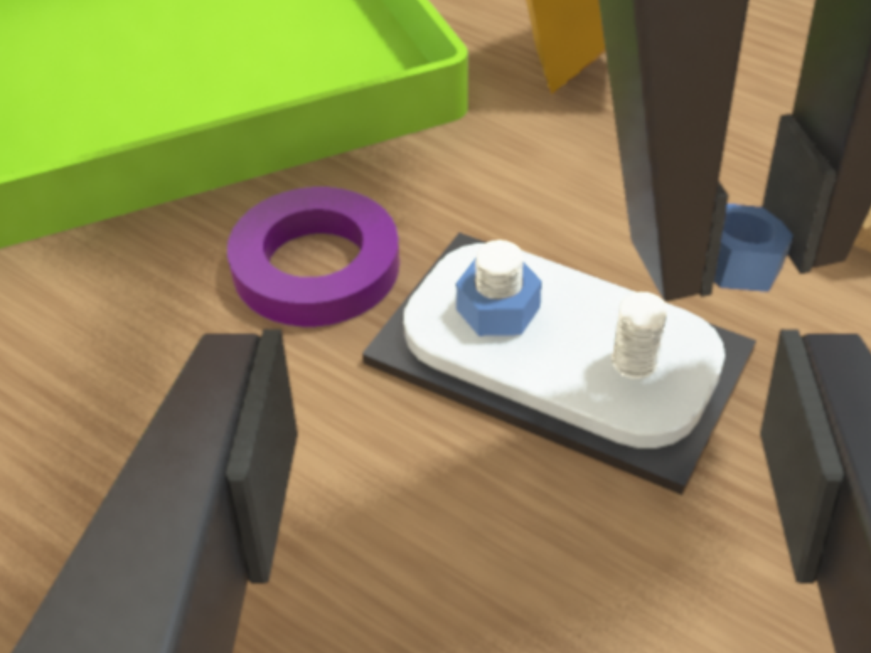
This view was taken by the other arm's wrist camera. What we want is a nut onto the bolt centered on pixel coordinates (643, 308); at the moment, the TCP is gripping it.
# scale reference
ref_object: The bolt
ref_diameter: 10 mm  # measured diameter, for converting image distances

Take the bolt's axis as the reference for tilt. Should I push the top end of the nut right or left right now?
Left
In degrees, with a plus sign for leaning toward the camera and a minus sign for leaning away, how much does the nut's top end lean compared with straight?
-11°
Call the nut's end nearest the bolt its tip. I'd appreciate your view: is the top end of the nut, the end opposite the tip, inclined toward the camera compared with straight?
No
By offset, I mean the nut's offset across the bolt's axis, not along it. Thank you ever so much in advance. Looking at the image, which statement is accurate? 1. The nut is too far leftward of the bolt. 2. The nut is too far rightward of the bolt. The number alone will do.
2
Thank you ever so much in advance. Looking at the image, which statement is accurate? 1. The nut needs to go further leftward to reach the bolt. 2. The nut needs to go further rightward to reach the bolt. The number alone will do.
1
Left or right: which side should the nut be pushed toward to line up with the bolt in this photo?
left
